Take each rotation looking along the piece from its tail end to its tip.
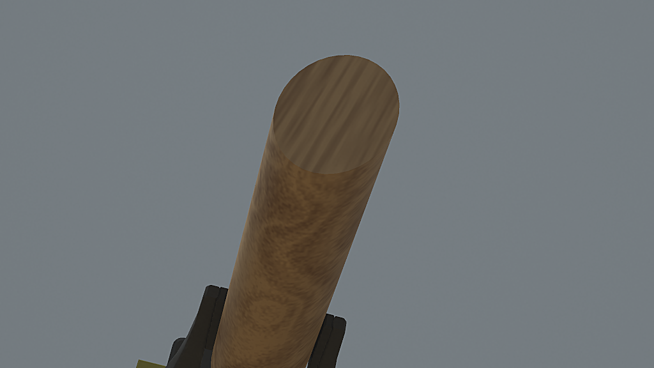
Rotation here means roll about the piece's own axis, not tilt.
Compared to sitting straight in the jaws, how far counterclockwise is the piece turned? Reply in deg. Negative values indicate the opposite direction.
13.0
